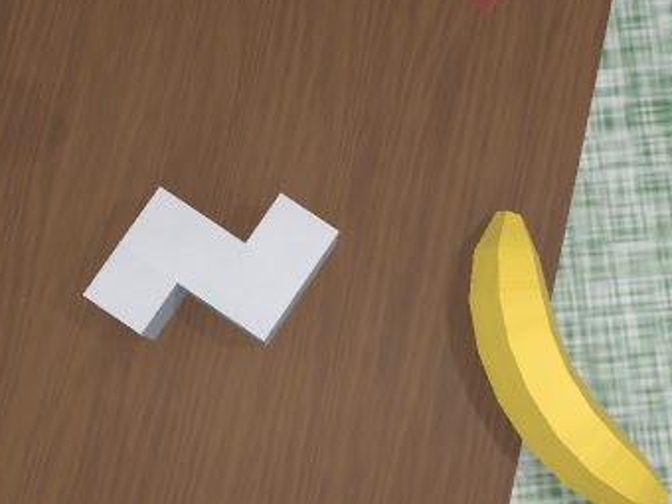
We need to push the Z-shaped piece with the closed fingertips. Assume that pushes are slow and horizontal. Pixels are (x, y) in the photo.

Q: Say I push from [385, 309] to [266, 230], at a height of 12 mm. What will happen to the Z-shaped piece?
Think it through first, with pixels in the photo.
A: In the photo, it goes mostly left.
The center of mass is at [215, 269].
The push's line passes above the center of mass.
Pushing left, above the center of mass, turns it counterclockwise.
Answer: It slides, and turns counterclockwise by about 20° (seen from above).
